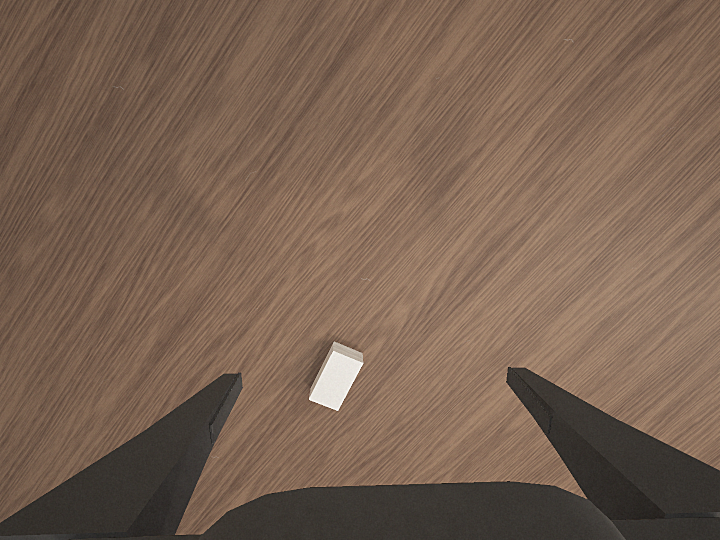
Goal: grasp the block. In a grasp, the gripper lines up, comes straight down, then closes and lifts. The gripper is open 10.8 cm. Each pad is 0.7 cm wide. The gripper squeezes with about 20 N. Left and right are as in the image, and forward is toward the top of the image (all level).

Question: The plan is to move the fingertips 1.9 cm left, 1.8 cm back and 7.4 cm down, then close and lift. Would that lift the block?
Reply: No.
